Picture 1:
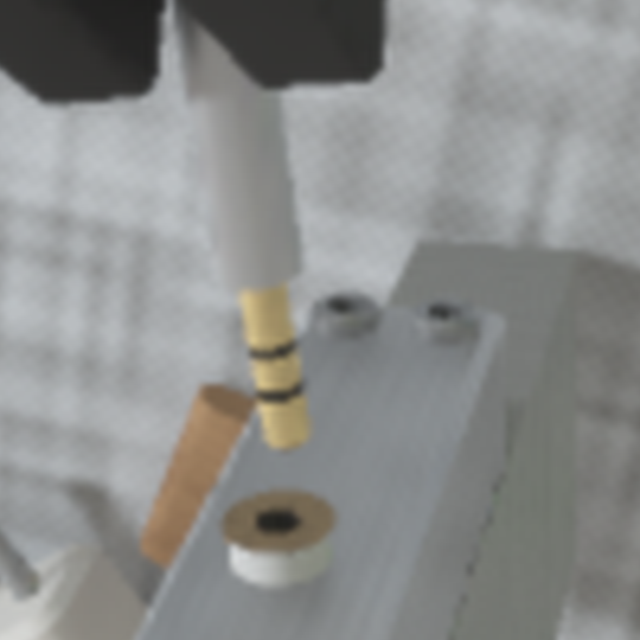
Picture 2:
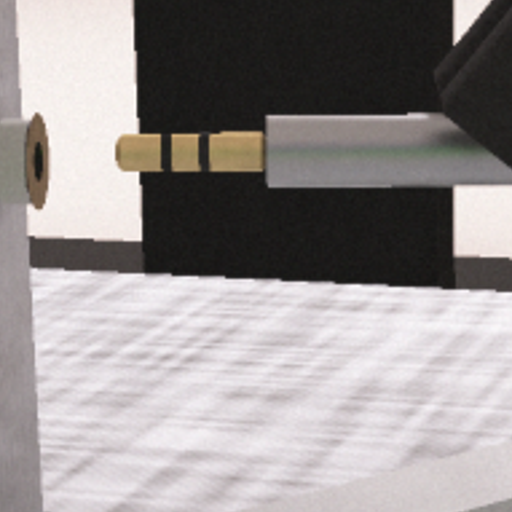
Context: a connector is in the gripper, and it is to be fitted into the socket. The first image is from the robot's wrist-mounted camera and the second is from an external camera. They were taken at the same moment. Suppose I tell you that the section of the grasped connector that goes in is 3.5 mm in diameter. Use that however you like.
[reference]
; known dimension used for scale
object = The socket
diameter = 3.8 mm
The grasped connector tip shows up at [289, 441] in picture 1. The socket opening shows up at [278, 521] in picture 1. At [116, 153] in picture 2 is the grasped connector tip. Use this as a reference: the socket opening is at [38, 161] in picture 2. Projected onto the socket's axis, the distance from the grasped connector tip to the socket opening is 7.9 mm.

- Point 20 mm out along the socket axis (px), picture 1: [260, 289]
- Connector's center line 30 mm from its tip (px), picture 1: [227, 61]
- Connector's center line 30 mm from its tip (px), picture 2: [440, 150]
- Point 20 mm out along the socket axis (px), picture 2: [248, 161]
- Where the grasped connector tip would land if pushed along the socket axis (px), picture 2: [33, 153]
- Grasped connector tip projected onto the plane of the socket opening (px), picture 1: [296, 531]
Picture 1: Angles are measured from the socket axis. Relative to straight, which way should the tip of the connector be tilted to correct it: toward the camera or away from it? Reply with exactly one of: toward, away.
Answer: away
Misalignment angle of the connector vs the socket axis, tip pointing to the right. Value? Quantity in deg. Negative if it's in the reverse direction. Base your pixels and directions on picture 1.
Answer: +5
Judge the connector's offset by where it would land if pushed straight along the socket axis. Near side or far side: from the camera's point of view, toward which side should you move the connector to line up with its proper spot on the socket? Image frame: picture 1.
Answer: Far side
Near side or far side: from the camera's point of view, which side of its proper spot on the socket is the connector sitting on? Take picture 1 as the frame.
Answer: Near side
